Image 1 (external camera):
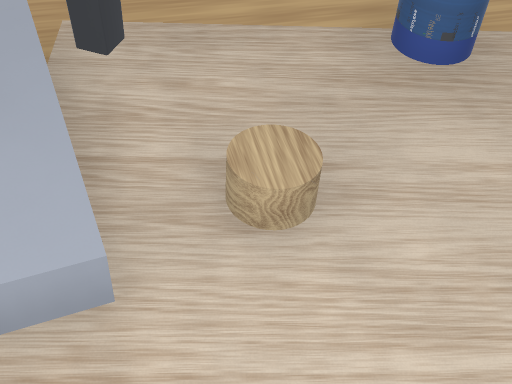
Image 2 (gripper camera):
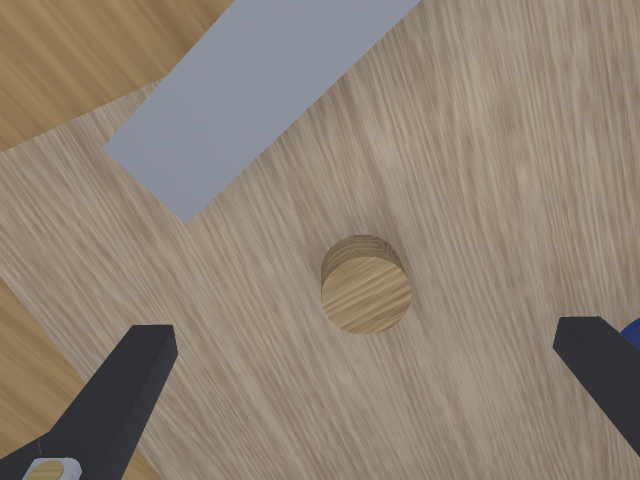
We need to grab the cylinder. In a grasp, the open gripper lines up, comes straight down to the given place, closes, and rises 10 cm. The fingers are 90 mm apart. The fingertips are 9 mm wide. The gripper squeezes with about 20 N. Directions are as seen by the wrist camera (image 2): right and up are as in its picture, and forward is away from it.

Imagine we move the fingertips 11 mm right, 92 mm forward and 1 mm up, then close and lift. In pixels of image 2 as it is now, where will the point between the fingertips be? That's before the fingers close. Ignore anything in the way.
(368, 288)

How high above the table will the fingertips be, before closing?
14 mm

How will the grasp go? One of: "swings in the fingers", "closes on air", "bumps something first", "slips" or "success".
success
